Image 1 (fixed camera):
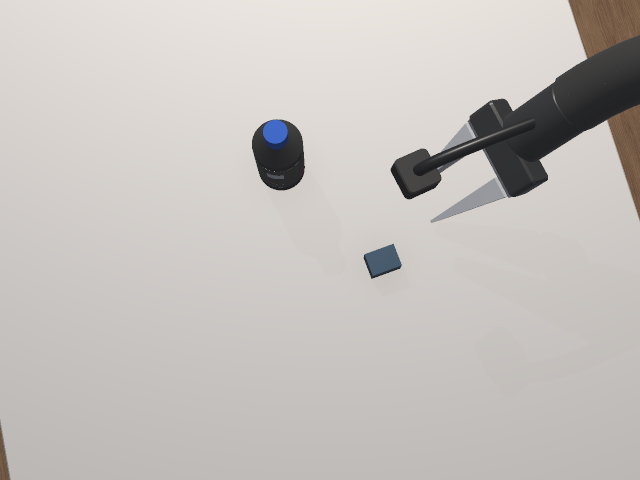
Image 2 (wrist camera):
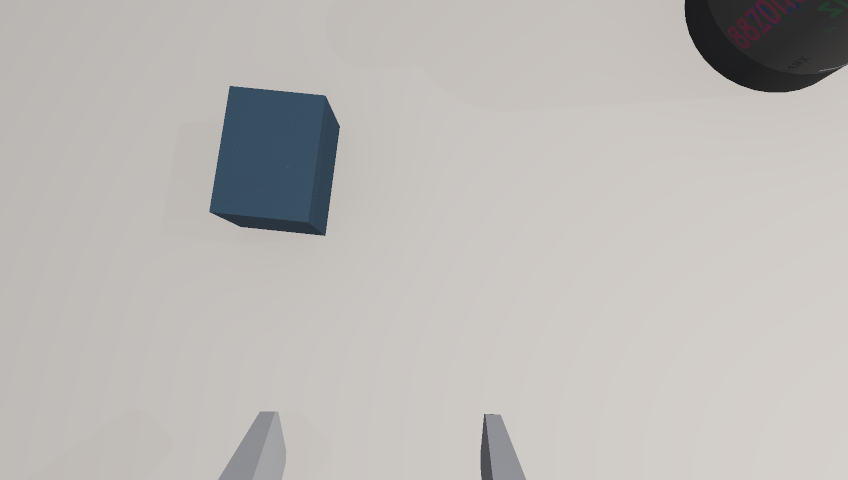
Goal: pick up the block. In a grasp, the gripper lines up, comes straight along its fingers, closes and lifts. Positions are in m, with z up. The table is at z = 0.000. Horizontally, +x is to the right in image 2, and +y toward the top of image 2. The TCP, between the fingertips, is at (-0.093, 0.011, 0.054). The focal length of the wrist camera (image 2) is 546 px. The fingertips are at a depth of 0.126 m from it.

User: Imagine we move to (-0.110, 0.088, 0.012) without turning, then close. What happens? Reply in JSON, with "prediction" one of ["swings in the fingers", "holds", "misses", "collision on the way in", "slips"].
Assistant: {"prediction": "collision on the way in"}

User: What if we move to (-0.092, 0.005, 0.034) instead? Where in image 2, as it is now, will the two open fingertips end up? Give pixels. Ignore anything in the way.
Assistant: (303, 440) and (477, 442)

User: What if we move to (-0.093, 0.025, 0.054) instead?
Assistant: (284, 368) and (481, 370)

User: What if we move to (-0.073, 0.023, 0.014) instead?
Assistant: (382, 363) and (533, 365)

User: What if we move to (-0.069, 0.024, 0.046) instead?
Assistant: (389, 369) and (575, 371)
